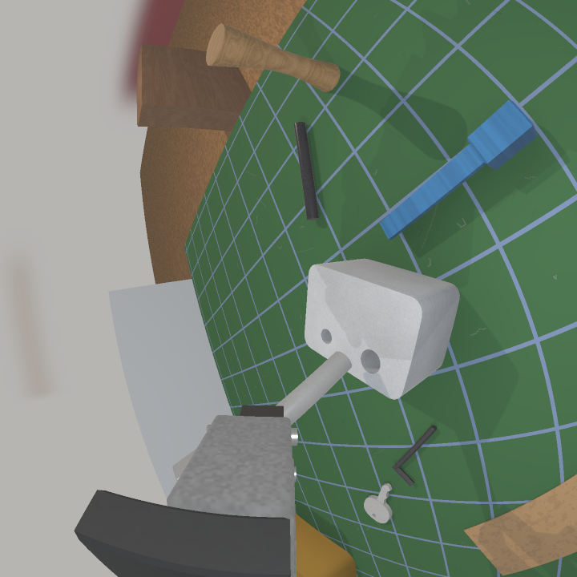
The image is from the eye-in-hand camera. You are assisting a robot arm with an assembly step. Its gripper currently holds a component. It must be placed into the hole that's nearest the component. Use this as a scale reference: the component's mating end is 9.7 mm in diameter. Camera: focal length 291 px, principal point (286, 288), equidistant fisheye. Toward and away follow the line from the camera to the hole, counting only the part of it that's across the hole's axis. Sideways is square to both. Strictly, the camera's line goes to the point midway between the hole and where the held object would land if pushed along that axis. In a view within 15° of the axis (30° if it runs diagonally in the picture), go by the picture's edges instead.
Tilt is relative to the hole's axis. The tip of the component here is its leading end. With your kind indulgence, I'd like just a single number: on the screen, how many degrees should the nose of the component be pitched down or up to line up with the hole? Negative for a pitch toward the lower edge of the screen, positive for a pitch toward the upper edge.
-19°

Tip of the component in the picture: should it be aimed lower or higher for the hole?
lower

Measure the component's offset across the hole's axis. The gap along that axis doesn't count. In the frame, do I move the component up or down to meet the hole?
down

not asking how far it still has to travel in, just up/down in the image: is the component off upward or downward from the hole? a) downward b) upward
b

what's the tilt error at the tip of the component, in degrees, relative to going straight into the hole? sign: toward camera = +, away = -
+12°

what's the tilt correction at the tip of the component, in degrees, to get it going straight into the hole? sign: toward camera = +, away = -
-12°

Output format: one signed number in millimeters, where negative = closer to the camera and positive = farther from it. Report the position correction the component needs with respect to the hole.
-5.2

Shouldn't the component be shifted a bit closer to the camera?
Yes
